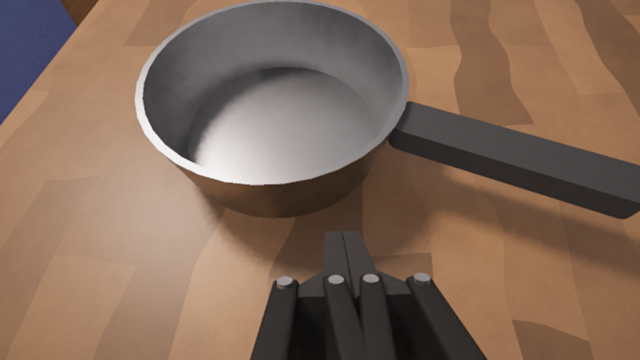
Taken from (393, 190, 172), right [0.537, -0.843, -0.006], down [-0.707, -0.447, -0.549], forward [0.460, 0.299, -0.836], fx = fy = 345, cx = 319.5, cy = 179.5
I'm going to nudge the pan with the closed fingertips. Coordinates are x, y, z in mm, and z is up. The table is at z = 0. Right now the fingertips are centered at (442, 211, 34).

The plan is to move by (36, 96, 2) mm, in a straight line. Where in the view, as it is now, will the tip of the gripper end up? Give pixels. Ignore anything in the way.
(223, 113)

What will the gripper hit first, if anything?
The pan

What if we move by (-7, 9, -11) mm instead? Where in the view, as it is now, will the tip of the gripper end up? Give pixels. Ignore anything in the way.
(315, 267)
